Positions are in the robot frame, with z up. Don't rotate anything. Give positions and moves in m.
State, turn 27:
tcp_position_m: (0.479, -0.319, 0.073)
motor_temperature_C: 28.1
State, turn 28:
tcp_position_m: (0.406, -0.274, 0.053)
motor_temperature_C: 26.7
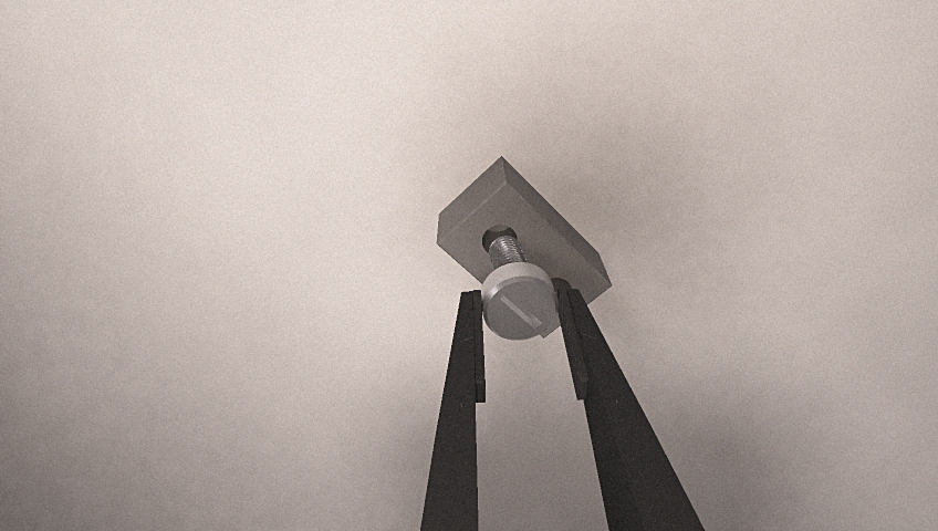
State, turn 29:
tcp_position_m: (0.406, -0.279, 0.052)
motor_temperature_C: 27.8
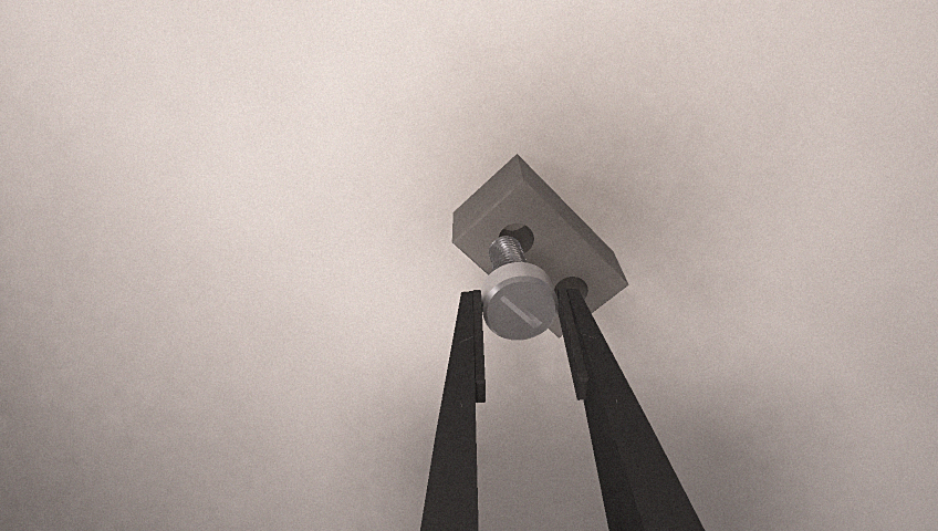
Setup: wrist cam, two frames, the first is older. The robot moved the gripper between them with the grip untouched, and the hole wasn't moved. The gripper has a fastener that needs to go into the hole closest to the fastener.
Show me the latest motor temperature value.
27.8 C

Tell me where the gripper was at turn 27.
(0.479, -0.319, 0.073)
